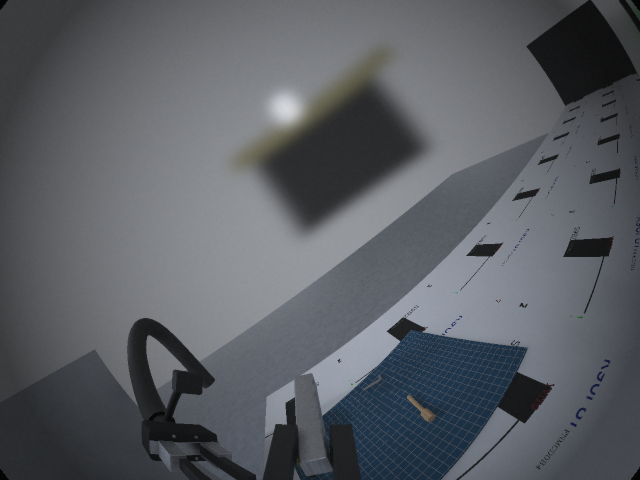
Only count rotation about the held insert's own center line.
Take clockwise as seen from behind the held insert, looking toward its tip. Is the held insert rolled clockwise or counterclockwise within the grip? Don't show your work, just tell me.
Counterclockwise

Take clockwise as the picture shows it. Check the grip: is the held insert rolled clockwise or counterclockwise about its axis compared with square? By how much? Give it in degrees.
Counterclockwise, 13 degrees

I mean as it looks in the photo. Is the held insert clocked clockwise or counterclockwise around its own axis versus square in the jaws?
Counterclockwise
